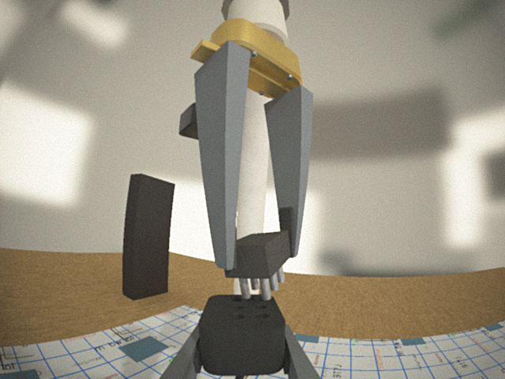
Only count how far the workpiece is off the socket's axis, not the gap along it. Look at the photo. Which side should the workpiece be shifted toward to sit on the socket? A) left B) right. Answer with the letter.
A

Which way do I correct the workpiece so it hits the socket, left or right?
left

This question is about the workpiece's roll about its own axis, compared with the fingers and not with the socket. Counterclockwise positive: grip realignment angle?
-22°

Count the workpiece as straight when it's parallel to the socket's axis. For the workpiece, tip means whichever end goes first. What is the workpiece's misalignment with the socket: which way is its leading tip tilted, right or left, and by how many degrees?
Right, 8 degrees

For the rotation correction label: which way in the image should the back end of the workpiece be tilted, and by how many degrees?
Right, 8°

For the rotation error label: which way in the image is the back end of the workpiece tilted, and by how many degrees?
Left, 8°

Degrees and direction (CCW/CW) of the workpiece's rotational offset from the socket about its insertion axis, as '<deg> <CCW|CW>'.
29 CW

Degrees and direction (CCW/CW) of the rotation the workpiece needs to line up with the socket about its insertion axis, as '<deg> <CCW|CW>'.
29 CCW

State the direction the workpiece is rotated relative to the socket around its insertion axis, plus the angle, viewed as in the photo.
clockwise, 29°

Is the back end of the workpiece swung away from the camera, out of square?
No

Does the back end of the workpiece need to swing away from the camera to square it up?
Yes

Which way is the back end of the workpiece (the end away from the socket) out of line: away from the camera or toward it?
Toward it

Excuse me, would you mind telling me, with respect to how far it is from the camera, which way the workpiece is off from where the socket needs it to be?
Too far from the camera

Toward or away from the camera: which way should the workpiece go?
Toward the camera

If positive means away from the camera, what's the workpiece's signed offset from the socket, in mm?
+12.4 mm
